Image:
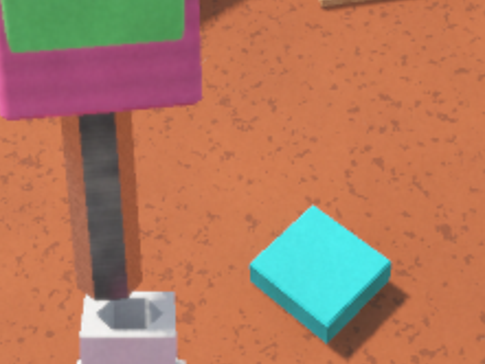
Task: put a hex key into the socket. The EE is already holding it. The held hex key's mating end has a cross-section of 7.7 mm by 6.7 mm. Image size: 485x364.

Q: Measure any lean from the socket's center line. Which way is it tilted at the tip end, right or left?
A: right
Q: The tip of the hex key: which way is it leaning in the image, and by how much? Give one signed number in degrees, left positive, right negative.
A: -3°
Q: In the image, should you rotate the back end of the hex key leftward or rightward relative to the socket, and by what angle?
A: Rightward, 3°
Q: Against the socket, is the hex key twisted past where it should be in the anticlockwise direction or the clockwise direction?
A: anticlockwise
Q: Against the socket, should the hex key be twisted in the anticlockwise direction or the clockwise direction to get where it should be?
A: clockwise
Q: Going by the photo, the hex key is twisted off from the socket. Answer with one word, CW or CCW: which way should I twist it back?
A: CW
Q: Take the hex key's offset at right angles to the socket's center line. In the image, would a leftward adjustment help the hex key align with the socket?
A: No
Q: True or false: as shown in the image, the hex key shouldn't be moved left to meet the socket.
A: True
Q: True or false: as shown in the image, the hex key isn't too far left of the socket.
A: False
